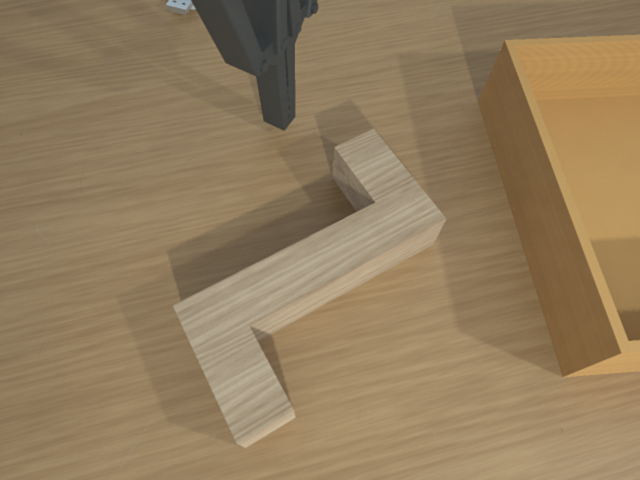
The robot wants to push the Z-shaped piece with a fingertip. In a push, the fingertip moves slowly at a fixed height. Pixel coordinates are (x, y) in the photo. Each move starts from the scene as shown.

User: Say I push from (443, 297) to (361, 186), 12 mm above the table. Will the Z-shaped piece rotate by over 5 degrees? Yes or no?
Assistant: Yes

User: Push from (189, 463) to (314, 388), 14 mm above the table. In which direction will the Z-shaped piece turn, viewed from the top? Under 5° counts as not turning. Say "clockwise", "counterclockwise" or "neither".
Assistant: counterclockwise

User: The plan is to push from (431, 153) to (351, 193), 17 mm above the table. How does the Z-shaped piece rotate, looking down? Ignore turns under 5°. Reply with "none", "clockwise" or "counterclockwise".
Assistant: counterclockwise

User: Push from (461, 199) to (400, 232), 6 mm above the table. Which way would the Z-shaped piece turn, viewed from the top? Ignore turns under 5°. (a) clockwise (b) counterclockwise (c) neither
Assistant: c

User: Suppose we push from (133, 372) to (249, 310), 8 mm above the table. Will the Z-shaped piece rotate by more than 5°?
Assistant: No.

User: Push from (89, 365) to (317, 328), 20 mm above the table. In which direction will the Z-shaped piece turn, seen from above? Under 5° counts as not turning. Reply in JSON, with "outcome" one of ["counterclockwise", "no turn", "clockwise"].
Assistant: {"outcome": "counterclockwise"}

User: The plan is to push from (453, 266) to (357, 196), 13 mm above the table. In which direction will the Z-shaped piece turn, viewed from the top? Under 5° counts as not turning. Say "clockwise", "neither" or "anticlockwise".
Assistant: anticlockwise

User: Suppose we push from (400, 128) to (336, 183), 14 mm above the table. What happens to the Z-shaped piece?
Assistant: It slides, and turns counterclockwise by about 10° (seen from above).
